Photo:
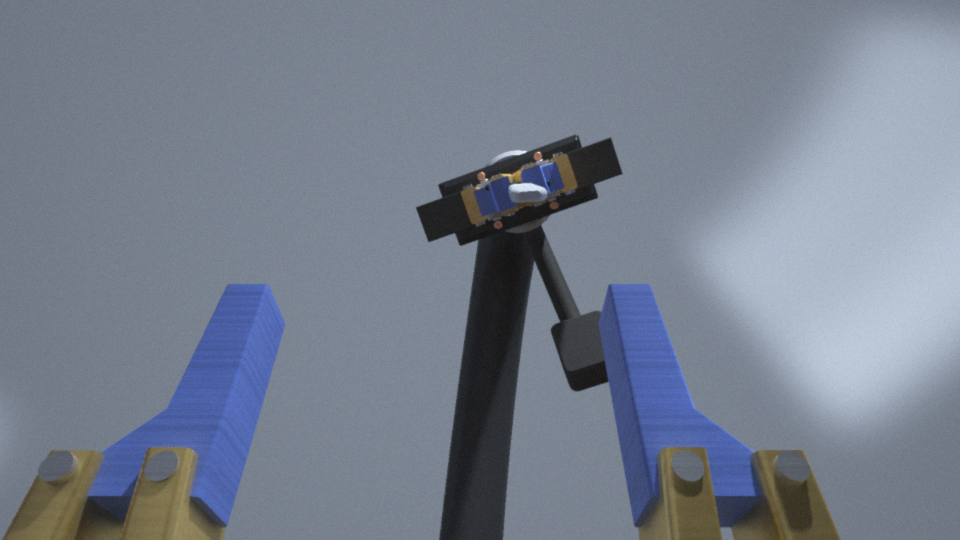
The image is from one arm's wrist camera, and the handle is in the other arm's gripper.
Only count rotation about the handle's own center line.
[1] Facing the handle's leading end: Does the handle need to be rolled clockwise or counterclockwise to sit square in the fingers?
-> counterclockwise
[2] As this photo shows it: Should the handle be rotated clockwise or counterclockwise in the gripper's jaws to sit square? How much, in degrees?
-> counterclockwise, 16 degrees
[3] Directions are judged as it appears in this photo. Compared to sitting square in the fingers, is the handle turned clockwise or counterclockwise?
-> clockwise
